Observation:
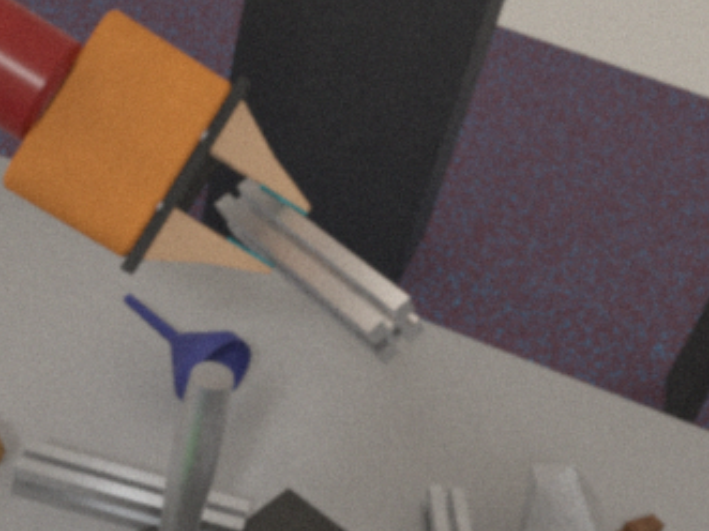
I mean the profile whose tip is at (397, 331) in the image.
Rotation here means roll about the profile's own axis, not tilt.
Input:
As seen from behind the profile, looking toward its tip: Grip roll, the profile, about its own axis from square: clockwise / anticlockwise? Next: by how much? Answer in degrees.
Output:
18 deg anticlockwise
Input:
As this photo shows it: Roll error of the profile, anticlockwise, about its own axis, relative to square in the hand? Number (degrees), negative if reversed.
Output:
-18
